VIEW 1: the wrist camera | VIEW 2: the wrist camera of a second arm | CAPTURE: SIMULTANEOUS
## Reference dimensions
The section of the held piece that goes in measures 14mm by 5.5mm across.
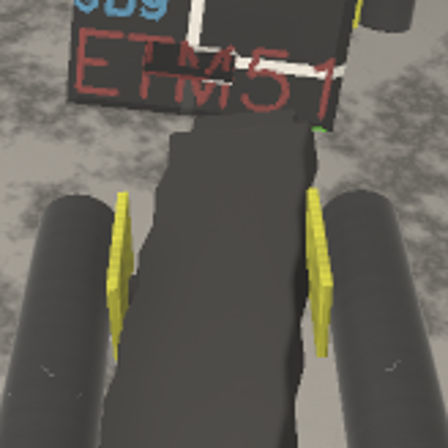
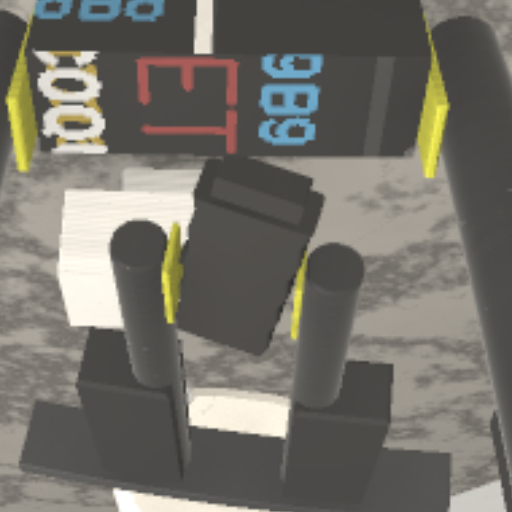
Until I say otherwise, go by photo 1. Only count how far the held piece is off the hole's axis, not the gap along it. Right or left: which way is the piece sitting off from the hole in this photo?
right
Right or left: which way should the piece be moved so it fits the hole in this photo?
left
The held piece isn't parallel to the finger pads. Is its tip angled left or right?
right
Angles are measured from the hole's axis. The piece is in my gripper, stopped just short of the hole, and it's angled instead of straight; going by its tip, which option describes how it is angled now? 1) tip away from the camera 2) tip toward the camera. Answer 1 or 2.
2
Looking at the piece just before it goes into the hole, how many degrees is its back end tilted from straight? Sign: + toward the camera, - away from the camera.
-9°
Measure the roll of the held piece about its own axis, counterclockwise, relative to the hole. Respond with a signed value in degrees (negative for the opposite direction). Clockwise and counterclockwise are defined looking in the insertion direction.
17
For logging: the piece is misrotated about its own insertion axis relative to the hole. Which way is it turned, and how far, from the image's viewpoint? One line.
counterclockwise 17 degrees
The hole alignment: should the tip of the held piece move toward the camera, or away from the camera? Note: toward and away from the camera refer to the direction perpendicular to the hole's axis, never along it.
toward
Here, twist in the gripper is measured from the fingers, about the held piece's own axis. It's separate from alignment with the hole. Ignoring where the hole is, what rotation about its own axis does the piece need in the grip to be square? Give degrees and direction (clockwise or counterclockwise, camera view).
10° clockwise
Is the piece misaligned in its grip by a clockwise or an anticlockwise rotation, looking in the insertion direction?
Anticlockwise
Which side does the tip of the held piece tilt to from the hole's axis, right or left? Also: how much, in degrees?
7° right
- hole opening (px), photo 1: [190, 62]
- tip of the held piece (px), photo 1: [247, 128]
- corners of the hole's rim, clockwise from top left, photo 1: [146, 40], [237, 50], [232, 84], [143, 74]
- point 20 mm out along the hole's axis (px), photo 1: [187, 116]
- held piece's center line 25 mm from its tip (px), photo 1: [228, 248]
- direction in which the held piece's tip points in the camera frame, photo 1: [0.09, -0.62, 0.78]
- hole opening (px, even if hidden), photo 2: [207, 67]
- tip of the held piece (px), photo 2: [264, 177]
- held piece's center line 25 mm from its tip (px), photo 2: [244, 252]
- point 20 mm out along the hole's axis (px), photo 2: [207, 167]
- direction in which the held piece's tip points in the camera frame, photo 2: [0.14, -0.65, -0.74]
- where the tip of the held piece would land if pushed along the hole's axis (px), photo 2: [270, 68]
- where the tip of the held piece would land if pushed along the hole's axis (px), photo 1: [243, 68]
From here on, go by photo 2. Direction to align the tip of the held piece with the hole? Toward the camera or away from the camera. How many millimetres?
0.0 mm
